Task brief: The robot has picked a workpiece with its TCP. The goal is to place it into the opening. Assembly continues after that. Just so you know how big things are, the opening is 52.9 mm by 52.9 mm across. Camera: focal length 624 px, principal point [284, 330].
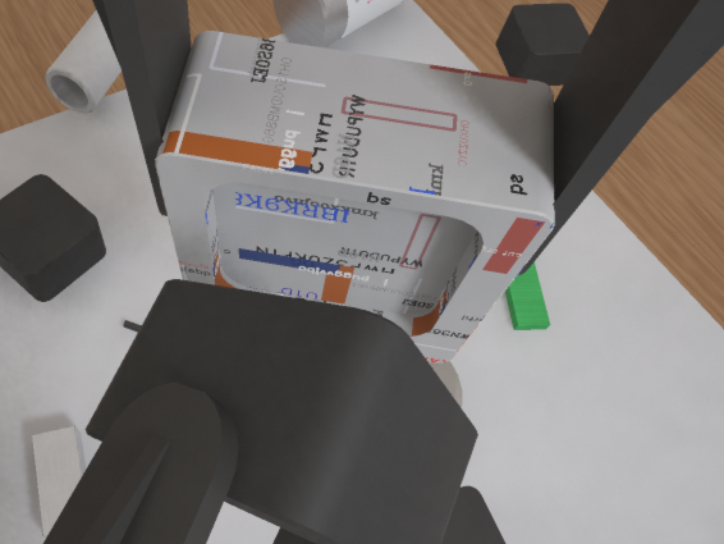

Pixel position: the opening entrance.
[331, 273]
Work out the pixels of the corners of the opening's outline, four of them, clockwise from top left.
[199, 175], [497, 224], [424, 341], [218, 306]
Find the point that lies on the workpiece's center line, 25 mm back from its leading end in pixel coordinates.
[266, 490]
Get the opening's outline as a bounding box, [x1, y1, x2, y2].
[199, 175, 497, 341]
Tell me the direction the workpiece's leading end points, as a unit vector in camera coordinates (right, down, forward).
[0.40, -0.87, 0.29]
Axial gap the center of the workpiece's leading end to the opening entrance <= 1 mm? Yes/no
No
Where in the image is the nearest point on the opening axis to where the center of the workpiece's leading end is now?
[314, 381]
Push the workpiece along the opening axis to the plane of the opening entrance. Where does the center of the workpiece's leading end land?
[342, 242]
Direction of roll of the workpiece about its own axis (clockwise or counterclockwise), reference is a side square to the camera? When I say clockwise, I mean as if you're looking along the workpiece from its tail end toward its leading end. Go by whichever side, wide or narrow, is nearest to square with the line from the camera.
Counterclockwise
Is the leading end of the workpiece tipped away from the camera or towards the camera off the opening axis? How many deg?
Towards, 5 degrees
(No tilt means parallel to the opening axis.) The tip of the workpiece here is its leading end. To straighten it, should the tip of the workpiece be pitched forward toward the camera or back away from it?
The tip should be pitched back away from the camera.
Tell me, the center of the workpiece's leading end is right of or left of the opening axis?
Right
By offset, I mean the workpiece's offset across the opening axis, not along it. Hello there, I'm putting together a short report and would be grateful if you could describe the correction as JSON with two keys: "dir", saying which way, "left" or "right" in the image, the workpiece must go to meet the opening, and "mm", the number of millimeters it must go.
{"dir": "left", "mm": 1}
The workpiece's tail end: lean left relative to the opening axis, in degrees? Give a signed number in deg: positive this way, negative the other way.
14
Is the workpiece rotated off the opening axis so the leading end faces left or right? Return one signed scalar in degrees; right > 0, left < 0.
14
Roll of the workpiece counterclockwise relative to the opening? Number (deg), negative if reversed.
32
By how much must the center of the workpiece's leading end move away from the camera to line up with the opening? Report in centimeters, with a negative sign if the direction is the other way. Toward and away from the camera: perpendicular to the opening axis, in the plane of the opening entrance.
1.3
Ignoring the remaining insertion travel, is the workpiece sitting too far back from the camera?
No.
